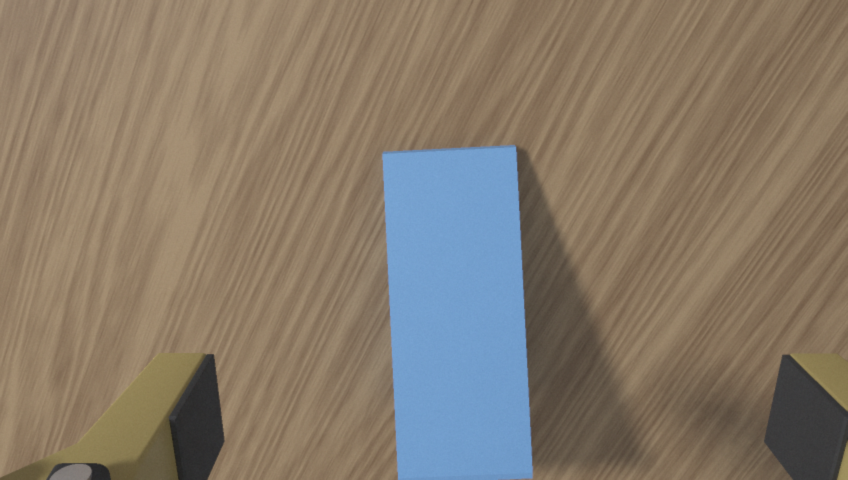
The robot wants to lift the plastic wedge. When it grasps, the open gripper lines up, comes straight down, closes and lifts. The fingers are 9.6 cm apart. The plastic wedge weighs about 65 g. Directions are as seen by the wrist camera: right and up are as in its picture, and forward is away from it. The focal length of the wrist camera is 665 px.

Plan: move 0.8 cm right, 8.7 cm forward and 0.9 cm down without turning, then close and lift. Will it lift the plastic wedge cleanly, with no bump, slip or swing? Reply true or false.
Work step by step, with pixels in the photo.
Open fingertips: (332, 358) and (648, 359)
Their height above the table: 1.8 cm
Way in: clear.
The fingers overlap it by 1.3 cm from their tips.
Width at the pads: 3.8 cm
Once gripped, the pads press on it head-on.
Weight: about 65 g
Center of mass: (457, 342), 0.3 cm horizontally from the middle of where it's gripped
The pads can hold that.
Answer: true
